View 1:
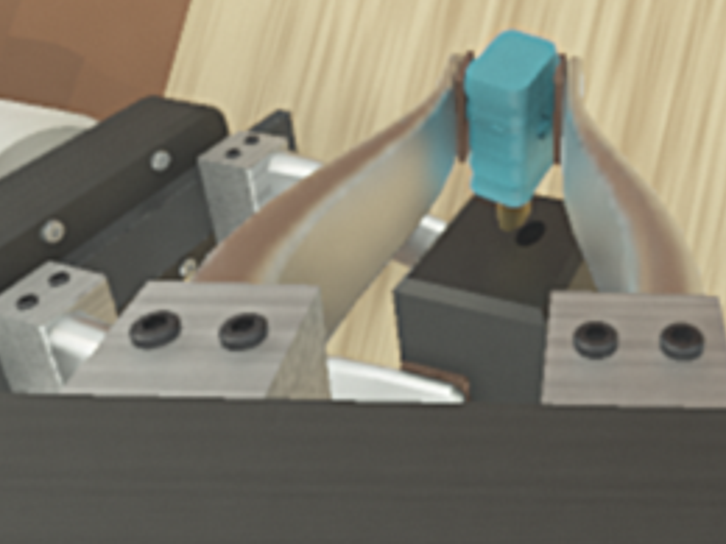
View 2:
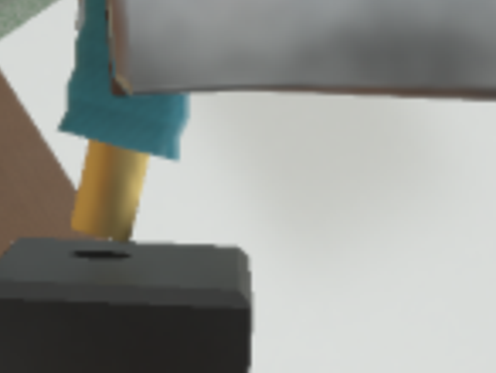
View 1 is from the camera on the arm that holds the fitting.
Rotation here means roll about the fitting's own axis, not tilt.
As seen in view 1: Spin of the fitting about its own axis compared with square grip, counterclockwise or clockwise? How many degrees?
Clockwise, 23 degrees
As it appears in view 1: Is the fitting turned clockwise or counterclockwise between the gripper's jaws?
Clockwise
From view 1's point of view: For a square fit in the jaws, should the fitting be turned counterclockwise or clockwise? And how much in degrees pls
Counterclockwise, 23 degrees
